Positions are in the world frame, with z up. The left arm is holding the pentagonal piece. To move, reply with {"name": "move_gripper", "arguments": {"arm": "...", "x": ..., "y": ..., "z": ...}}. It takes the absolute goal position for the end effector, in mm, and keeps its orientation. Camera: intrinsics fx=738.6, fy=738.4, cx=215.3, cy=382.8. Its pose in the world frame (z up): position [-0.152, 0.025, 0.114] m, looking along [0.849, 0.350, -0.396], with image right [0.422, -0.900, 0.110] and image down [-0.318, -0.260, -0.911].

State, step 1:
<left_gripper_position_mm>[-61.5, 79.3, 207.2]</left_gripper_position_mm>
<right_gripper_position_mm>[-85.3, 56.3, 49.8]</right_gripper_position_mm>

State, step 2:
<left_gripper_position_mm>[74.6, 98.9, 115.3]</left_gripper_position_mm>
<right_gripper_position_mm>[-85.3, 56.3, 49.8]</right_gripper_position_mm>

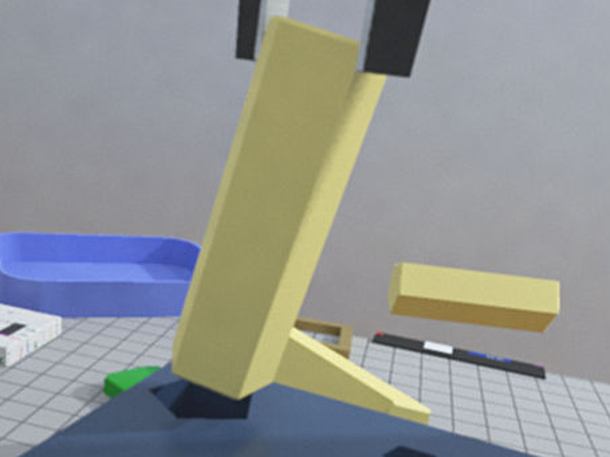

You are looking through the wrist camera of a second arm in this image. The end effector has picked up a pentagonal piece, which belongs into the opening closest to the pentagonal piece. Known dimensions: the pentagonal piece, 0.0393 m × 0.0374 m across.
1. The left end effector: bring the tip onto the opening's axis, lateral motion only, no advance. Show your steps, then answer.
Now at [74.6, 98.9, 115.3]
Move by [1.6, 4.3, 0.0]
x: 74.6 + 1.6 = 76.2
y: 98.9 + 4.3 = 103.2
z: 115.3 + 0.0 = 115.3
So: {"name": "move_gripper", "arguments": {"arm": "left", "x": 76.2, "y": 103.2, "z": 115.3}}
